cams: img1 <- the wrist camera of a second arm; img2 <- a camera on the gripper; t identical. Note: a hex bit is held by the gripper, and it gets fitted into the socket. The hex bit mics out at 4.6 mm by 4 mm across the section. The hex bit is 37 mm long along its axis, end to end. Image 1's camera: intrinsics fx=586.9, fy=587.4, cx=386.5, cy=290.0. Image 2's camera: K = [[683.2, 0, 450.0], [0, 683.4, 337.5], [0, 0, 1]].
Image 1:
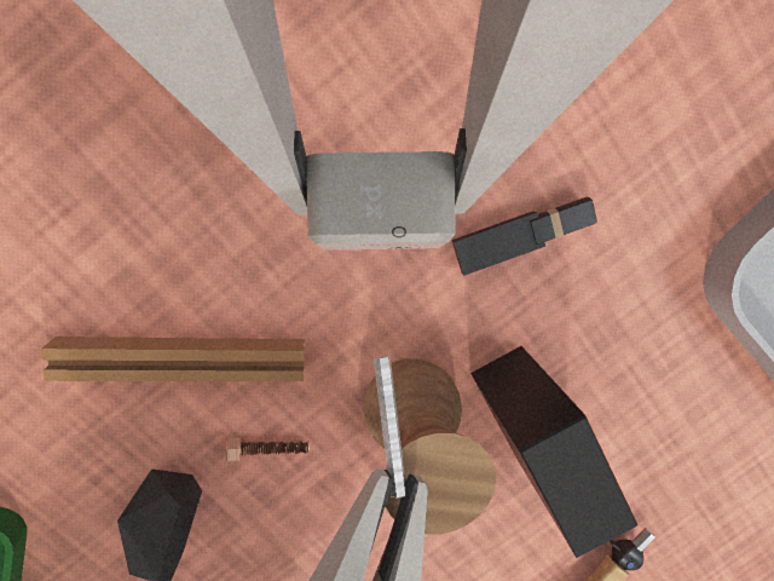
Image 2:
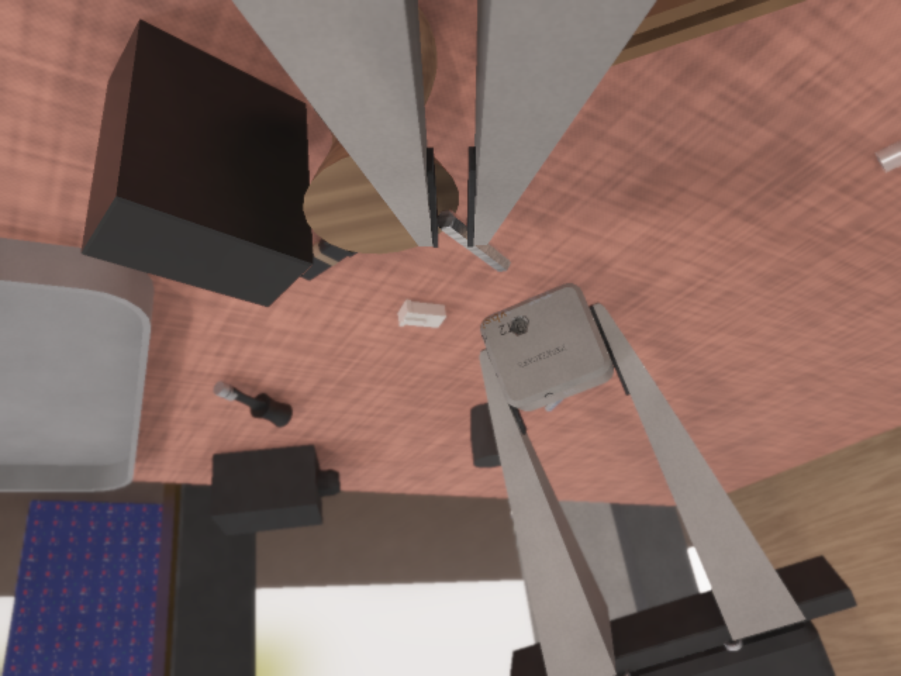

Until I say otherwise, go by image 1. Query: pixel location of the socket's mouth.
(399, 247)
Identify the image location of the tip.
(381, 356)
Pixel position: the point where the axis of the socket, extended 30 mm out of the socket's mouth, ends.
(401, 369)
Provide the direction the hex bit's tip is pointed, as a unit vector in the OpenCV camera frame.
[-0.12, -0.99, -0.03]
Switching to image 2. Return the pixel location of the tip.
(502, 263)
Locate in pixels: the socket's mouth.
(519, 325)
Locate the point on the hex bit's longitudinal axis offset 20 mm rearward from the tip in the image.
(475, 242)
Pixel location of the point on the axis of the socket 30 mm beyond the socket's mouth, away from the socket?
(495, 302)
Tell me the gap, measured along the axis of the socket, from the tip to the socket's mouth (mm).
27.8
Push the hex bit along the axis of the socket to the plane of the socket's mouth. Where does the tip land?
(523, 290)
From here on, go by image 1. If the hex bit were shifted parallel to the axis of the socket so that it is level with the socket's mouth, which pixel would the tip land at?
(379, 250)
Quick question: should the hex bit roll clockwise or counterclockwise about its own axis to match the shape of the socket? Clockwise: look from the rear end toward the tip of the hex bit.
counterclockwise
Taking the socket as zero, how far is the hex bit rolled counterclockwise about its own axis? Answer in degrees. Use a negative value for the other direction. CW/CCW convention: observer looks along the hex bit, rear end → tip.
-16.8
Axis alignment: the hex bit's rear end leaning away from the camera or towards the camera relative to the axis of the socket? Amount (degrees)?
0.9 deg away
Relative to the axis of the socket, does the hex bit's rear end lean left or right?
right
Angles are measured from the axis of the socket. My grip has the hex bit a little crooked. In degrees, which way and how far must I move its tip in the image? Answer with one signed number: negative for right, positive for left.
-6.1°
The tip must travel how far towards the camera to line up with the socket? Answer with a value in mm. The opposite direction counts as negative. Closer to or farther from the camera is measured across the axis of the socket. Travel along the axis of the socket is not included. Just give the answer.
9.3
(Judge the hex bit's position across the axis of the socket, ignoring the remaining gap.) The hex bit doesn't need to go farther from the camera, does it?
No, it doesn't.
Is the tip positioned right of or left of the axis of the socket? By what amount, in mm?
5.0 mm left
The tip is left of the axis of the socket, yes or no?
yes
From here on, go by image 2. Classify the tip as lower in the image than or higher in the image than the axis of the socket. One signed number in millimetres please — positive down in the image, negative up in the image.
-10.4
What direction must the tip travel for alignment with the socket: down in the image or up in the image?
down
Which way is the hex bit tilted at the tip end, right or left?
Right
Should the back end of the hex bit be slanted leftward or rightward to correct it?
It should be slanted rightward.
